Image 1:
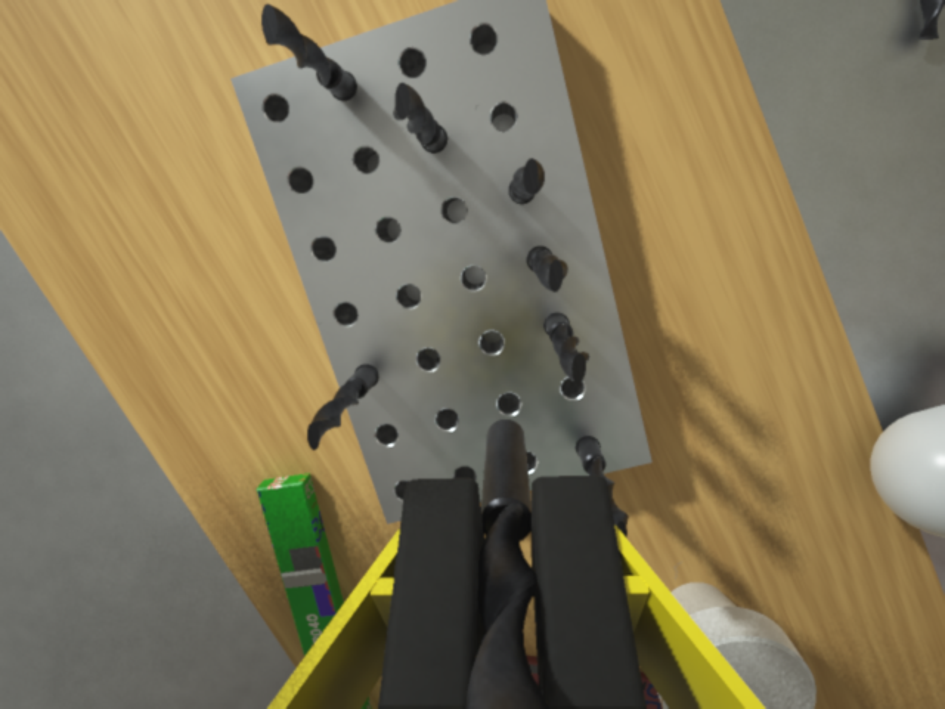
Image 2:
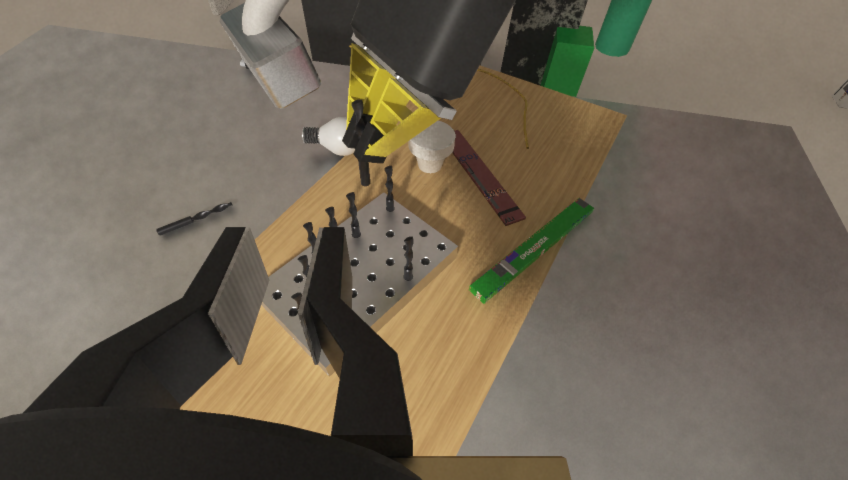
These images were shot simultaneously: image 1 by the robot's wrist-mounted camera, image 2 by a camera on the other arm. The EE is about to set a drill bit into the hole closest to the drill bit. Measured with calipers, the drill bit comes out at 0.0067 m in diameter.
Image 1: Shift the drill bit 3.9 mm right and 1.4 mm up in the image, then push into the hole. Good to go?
No. That move goes the wrong way. Move the drill bit 3.9 mm left and 1.4 mm up in the image. Then push it straight in.
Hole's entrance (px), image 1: (491, 342)
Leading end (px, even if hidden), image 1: (505, 435)
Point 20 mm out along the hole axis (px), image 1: (490, 359)
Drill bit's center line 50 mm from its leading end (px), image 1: (508, 649)
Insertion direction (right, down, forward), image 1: [0.05, -0.23, 0.97]
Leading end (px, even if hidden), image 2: (365, 183)
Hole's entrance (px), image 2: (372, 247)
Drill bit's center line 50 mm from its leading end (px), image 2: (359, 123)
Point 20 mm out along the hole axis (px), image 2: (371, 232)
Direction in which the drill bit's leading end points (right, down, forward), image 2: [-0.02, 0.60, 0.80]
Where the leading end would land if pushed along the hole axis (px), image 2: (372, 243)
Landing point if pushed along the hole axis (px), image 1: (504, 347)
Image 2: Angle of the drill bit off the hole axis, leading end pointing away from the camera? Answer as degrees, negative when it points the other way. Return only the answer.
0
